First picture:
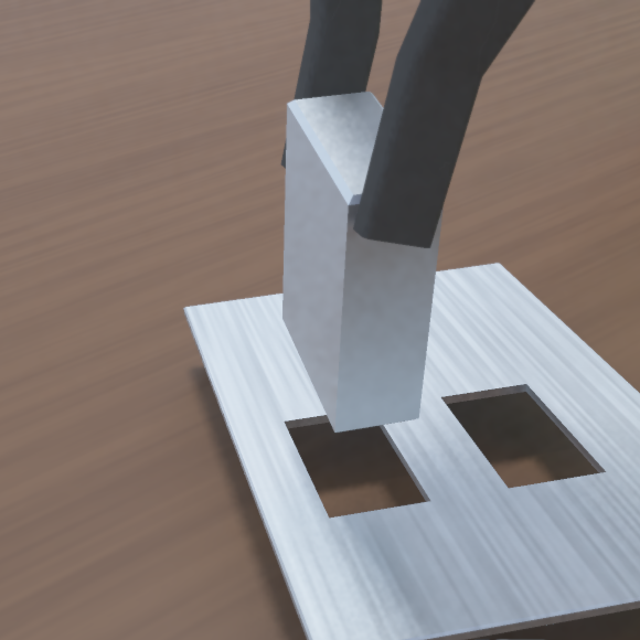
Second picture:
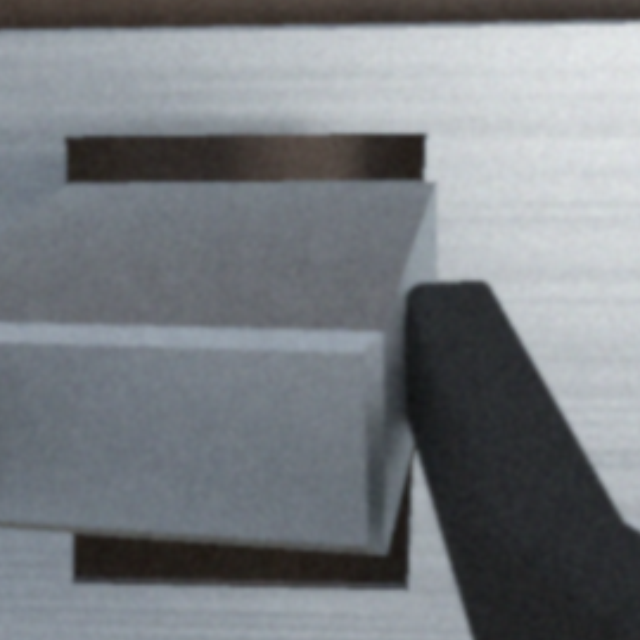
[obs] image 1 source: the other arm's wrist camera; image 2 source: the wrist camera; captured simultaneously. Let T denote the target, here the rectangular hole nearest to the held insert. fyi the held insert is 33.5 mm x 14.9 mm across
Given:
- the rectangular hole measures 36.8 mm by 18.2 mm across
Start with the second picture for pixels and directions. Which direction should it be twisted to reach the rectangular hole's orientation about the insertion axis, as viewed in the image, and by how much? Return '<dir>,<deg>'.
clockwise,2.7
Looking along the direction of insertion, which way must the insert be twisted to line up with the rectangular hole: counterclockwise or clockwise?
clockwise
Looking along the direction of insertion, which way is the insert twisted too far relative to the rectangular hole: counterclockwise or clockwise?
counterclockwise
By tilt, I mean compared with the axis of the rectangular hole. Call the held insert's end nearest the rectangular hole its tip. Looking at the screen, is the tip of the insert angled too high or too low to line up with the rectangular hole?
Too high
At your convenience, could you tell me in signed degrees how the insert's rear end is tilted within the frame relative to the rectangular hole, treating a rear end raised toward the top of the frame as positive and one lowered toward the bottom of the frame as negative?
-2.0°
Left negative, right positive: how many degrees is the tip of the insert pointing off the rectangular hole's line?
13.0°
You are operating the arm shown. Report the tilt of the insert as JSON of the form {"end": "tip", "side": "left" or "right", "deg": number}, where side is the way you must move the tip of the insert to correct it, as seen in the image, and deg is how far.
{"end": "tip", "side": "left", "deg": 13.0}
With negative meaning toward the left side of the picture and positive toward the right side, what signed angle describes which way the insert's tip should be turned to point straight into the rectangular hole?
-13.0°
